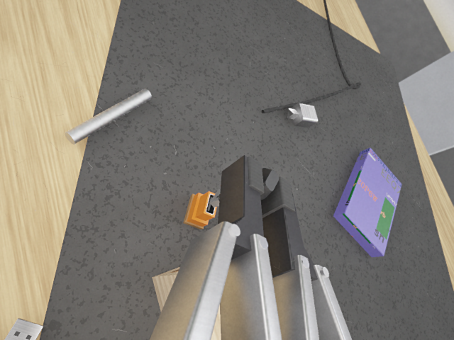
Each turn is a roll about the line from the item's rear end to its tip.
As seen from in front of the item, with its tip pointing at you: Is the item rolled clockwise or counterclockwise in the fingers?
counterclockwise
